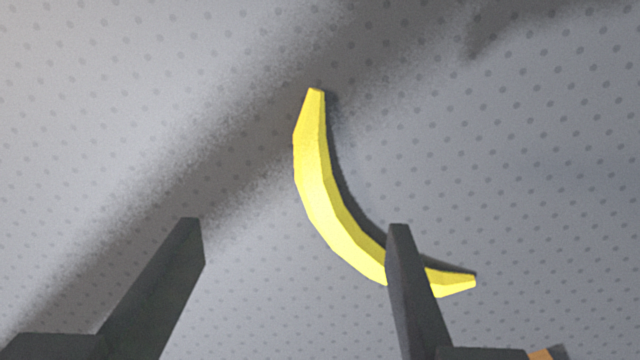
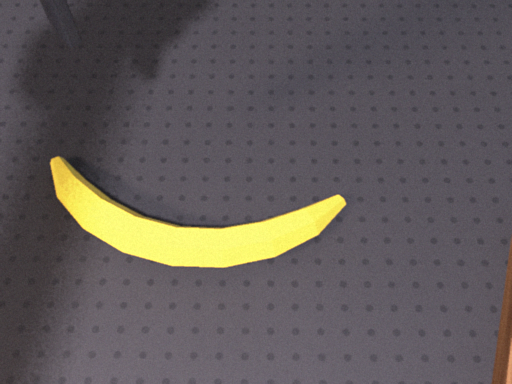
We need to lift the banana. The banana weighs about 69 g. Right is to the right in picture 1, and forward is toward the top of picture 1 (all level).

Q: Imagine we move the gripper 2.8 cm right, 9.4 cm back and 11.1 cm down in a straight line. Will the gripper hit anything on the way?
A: Yes
